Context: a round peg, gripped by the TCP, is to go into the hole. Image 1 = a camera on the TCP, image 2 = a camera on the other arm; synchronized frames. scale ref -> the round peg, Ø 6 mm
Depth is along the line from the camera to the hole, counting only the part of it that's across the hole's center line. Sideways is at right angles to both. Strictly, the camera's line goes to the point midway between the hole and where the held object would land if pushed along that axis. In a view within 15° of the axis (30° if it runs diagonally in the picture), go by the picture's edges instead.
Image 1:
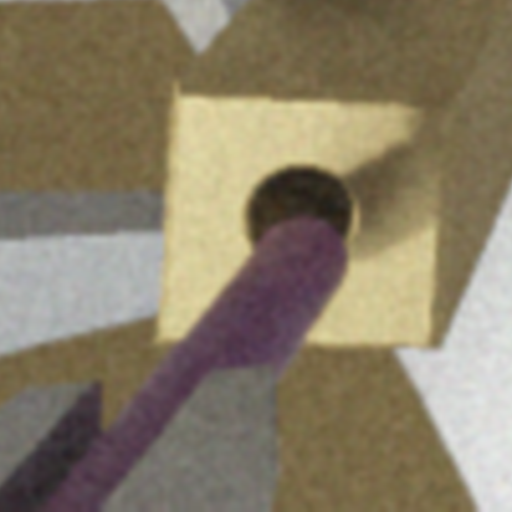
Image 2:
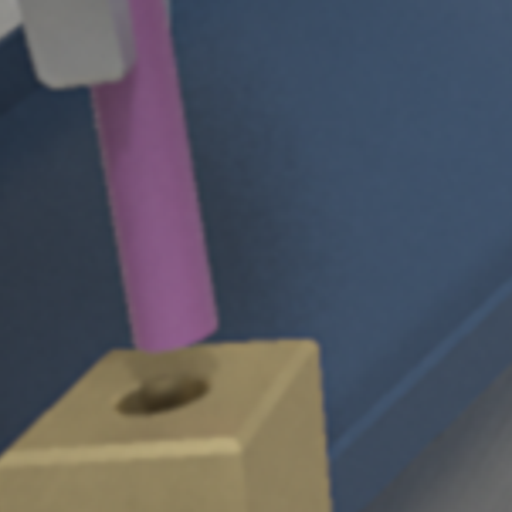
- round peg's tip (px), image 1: [301, 264]
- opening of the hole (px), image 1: [300, 217]
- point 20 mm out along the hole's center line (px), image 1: [192, 387]
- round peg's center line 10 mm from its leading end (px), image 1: [245, 338]
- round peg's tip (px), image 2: [176, 333]
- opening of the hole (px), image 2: [162, 393]
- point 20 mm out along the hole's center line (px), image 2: [140, 146]
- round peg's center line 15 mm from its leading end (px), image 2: [146, 153]
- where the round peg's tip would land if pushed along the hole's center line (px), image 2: [181, 384]
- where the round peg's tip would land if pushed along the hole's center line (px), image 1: [320, 232]
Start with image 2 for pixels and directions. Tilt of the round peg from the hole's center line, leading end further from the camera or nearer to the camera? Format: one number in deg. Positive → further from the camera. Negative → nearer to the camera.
0.3
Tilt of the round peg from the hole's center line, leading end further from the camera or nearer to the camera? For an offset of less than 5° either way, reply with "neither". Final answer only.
neither
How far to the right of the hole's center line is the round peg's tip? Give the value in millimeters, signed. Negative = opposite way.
1.4
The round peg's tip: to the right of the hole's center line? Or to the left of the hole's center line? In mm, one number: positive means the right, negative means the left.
1.4
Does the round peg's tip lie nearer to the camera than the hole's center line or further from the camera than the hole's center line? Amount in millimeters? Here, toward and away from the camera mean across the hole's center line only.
0.9 mm further
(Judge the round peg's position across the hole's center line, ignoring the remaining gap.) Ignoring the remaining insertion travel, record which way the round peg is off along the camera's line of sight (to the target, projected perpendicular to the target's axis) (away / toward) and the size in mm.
Away, 0.9 mm
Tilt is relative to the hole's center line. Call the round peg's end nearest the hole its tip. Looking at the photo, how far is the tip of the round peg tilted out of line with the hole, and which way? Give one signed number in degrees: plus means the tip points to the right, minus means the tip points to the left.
3.8°
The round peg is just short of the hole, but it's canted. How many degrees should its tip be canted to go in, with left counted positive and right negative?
+3.8°
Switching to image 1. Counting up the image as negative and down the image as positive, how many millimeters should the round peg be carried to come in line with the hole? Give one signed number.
-1.0 mm
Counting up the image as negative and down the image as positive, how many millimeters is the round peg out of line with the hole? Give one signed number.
+1.0 mm
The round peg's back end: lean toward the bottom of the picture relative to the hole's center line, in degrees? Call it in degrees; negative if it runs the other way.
-3.5
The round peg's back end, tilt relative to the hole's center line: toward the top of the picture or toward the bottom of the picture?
up
